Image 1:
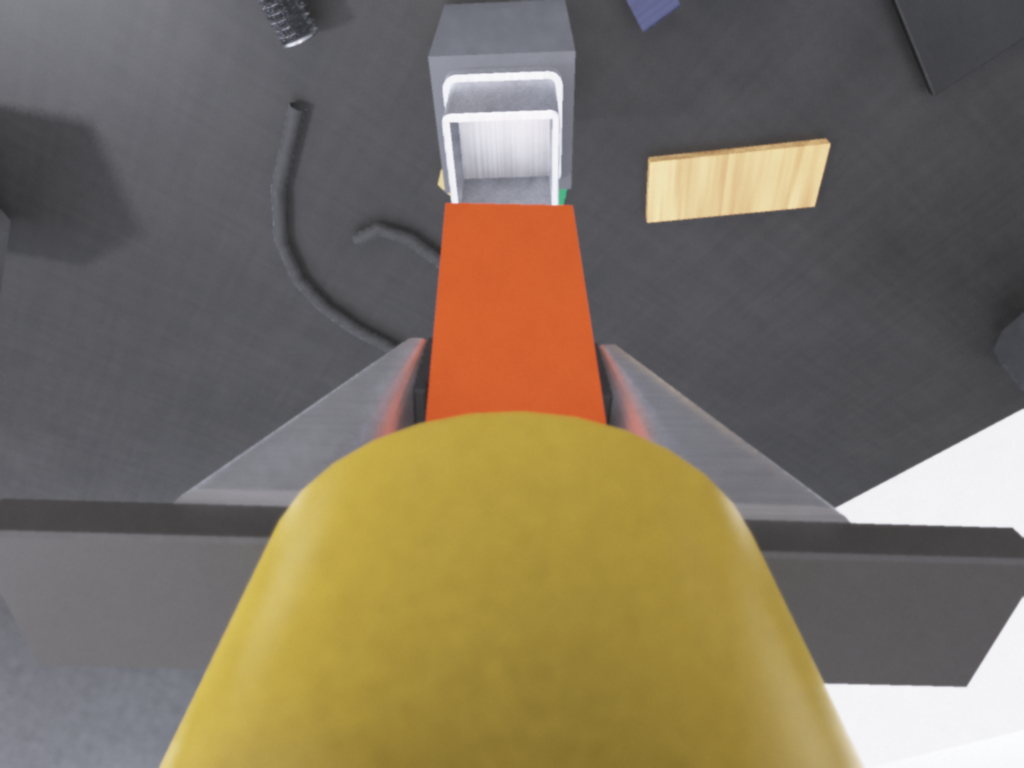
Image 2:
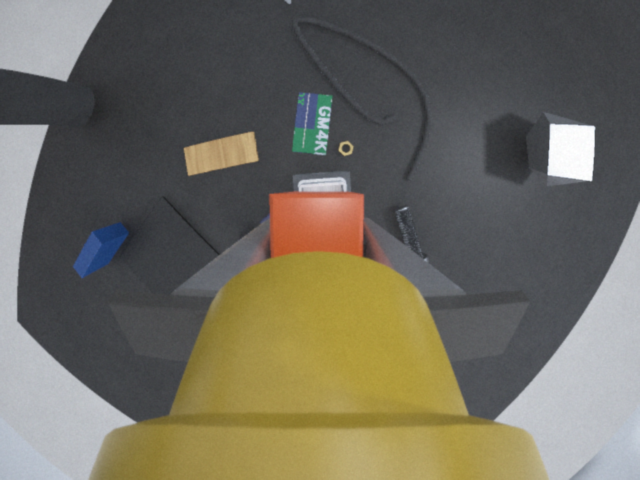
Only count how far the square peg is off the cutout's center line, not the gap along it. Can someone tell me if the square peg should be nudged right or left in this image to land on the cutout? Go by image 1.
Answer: It should be nudged left.

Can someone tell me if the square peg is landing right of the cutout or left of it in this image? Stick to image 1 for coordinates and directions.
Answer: It's landing right of it.

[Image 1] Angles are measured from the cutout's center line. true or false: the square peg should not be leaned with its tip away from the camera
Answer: false

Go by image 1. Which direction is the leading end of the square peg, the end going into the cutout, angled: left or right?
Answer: left

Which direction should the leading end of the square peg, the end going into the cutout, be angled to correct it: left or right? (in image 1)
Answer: right

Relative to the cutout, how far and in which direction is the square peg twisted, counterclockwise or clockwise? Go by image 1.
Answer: It's twisted 4° clockwise.

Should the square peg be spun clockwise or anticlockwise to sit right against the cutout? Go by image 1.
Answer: anticlockwise

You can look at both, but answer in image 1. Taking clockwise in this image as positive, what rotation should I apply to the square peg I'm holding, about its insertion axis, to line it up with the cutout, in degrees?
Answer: -4°
